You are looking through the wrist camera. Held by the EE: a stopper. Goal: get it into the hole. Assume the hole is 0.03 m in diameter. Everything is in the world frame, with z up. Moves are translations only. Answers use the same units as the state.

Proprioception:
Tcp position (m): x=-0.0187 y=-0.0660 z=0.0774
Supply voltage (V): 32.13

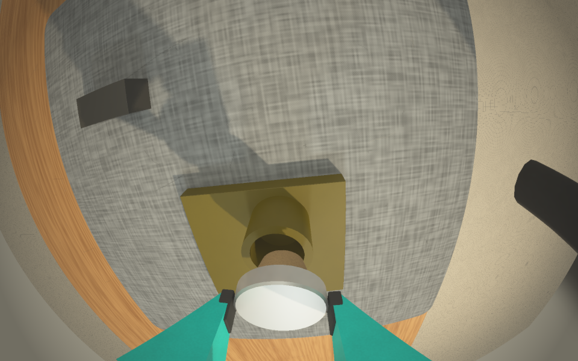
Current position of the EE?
x=-0.0187 y=-0.0660 z=0.0774

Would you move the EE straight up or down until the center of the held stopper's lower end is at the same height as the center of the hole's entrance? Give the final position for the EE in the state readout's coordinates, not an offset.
x=-0.0187 y=-0.0660 z=0.0699

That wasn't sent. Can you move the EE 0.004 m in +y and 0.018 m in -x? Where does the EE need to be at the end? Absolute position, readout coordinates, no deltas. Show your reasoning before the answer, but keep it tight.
Now at x=-0.0187 y=-0.0660 z=0.0774
Move by x=-0.0180 y=0.0040 z=0.0000
x: -0.0187 - 0.0180 = -0.0367
y: -0.0660 + 0.0040 = -0.0620
z: 0.0774 + 0.0000 = 0.0774
So: x=-0.0367 y=-0.0620 z=0.0774
